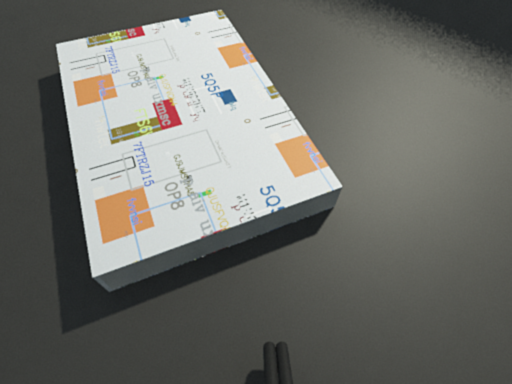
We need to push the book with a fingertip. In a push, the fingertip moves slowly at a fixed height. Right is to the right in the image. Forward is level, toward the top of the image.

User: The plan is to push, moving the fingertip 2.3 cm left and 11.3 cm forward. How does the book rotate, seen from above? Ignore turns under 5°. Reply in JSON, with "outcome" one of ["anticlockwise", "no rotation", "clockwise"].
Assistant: {"outcome": "anticlockwise"}
